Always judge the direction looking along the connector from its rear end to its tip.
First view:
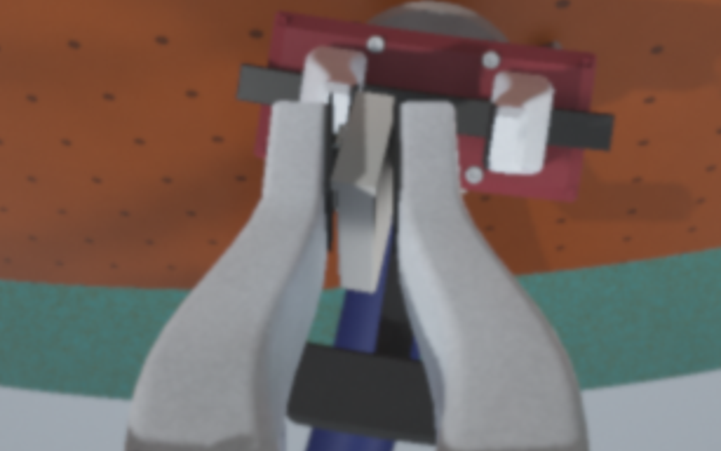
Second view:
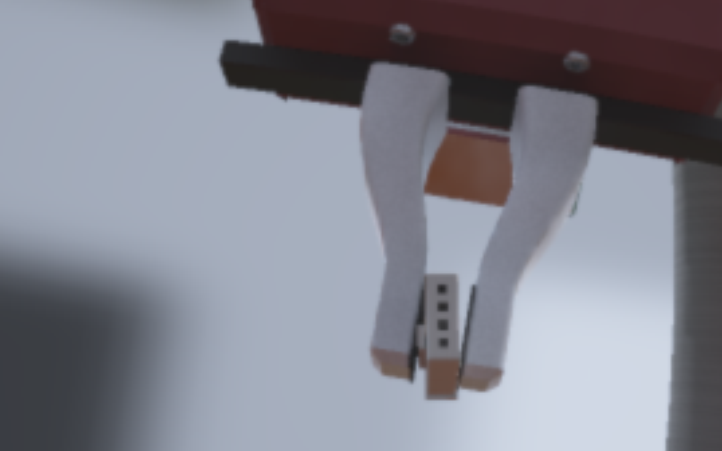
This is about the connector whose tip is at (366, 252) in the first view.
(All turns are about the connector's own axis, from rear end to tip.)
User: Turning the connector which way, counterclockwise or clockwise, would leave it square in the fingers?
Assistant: counterclockwise
